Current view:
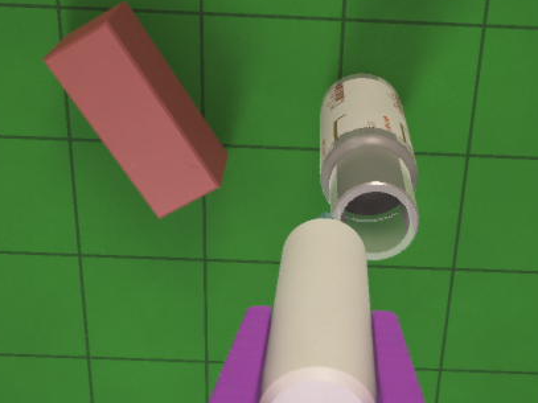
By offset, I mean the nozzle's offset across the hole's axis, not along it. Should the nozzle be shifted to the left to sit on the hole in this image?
No
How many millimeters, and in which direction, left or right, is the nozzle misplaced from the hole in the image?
9 mm, left
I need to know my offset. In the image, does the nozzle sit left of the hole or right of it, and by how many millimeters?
Left of it, 9 mm
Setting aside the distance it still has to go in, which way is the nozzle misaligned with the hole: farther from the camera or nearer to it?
Nearer
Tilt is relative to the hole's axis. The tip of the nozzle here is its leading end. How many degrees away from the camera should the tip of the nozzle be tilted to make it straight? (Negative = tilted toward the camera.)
-7°
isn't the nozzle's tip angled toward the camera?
no
